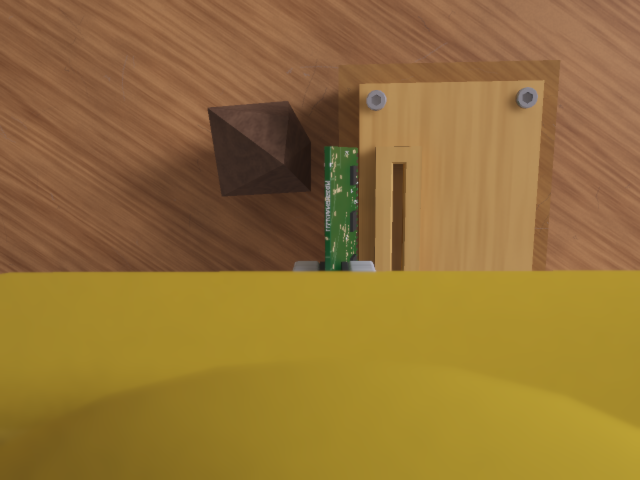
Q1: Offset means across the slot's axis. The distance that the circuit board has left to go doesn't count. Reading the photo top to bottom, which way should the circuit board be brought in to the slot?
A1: Toward the bottom
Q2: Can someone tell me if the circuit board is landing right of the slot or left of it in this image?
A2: It's landing left of it.
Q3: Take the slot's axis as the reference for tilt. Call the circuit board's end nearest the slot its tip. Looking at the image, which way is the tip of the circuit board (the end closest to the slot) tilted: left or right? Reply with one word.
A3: right
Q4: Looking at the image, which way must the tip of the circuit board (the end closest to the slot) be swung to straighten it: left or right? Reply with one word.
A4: left
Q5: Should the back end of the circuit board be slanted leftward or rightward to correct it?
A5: It should be slanted rightward.
